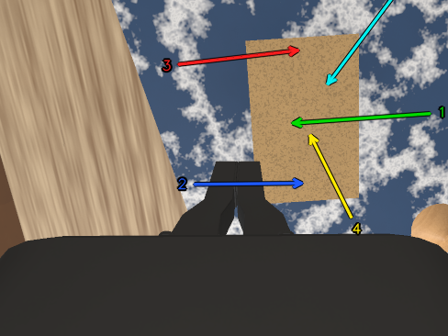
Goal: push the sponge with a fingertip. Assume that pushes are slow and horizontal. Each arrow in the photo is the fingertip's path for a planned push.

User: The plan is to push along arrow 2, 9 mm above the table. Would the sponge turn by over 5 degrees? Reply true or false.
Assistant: true
